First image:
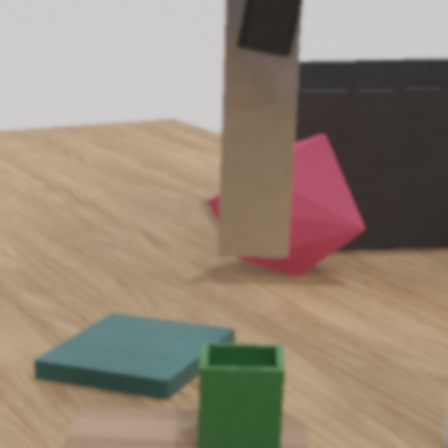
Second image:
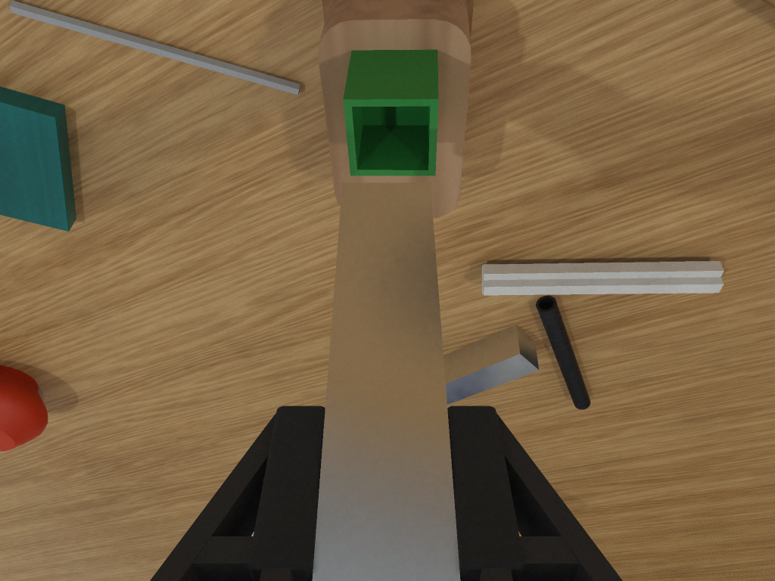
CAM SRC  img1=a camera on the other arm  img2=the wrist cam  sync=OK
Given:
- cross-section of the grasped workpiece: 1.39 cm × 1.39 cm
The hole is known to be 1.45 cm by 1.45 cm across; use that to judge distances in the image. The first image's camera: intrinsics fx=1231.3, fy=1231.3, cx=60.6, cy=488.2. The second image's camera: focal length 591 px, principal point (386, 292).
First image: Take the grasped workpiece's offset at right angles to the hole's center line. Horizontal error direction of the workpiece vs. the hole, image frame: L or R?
R
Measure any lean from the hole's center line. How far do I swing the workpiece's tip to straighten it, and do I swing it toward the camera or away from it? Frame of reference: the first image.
3°, toward the camera
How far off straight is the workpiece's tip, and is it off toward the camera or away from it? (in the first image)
3°, away from the camera
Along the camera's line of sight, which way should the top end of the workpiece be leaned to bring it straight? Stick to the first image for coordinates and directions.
Away from the camera
